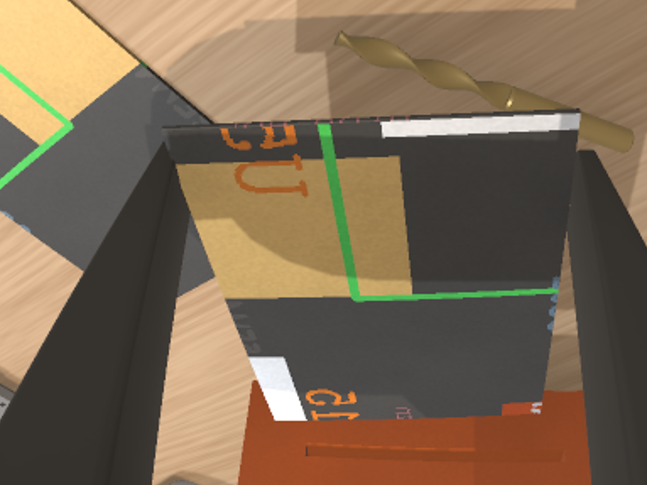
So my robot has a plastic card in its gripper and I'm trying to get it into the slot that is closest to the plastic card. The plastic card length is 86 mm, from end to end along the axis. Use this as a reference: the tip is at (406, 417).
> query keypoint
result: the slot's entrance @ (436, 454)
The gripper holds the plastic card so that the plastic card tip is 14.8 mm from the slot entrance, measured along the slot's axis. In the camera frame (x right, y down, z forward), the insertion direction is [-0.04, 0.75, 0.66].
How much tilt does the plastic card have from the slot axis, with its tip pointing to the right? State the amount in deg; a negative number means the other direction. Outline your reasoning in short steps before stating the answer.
Tip at (406, 417)
50 mm back along its center line: (387, 280)
If it were straight, that would be at (416, 258)
The difference has a component of 26.1 px to the left
At about 6.33 px/mm, that's 26.1 / 6.33 = 4.1 mm
Its rear end leans asin(4.1 / 50) = 5° that way, so its tip points to the right
Final answer: 5

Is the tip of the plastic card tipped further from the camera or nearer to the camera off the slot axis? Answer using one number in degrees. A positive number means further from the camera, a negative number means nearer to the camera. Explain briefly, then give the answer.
Tip at (406, 417)
50 mm back along its center line: (387, 280)
If it were straight, that would be at (416, 258)
The difference has a component of 22.5 px nearer to the camera
At about 4.86 px/mm, that's 22.5 / 4.86 = 4.6 mm
Its rear end leans asin(4.6 / 50) = 5° that way, so its tip points further from the camera
Final answer: 5
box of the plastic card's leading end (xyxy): [281, 410, 533, 420]
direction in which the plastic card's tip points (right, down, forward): [0.05, 0.69, 0.72]
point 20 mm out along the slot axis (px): (442, 408)
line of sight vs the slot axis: 28 degrees
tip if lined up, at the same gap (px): (440, 421)
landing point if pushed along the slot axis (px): (404, 451)
